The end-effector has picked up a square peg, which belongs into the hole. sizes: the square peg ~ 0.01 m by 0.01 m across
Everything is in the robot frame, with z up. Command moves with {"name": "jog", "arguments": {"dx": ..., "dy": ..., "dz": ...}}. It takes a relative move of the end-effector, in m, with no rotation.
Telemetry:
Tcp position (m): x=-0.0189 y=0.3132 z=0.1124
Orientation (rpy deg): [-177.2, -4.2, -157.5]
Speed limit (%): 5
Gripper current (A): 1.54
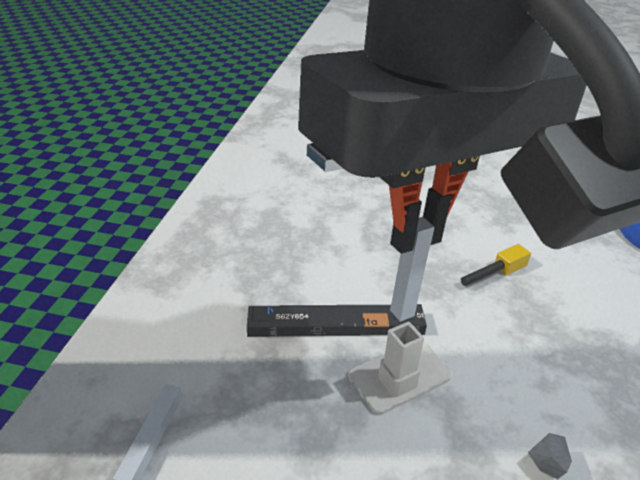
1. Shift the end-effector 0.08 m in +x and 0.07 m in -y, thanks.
{"name": "jog", "arguments": {"dx": 0.0800, "dy": -0.0700, "dz": 0.0000}}
